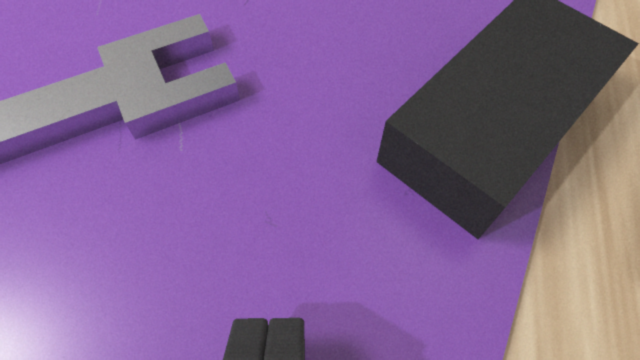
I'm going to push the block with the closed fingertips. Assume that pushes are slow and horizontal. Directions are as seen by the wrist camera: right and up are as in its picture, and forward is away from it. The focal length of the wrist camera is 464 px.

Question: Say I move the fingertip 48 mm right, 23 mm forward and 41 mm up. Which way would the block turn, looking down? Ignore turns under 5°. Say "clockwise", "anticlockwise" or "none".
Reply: none
